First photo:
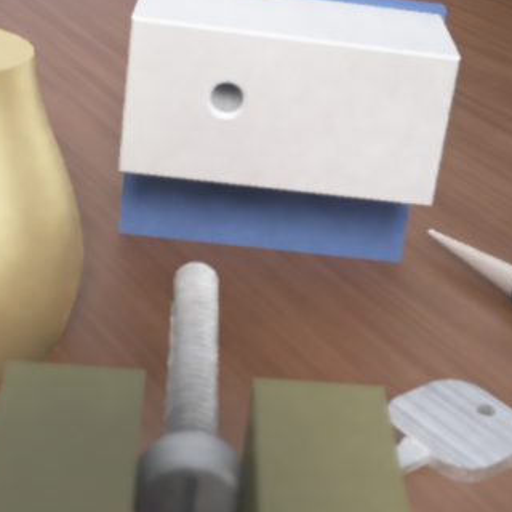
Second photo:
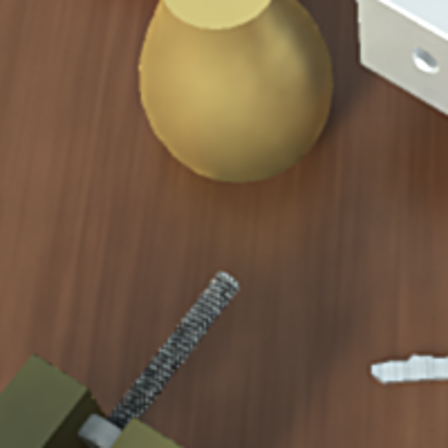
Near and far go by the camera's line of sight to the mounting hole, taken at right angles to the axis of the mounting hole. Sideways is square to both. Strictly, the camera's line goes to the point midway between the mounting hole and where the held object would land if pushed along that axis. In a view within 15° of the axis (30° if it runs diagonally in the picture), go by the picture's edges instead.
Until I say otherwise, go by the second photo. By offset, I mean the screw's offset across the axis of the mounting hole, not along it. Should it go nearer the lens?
Yes

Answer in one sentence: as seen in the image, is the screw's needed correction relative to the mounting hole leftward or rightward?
Its needed correction is rightward.

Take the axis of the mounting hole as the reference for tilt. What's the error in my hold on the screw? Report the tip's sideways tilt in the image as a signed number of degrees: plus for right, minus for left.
-3°
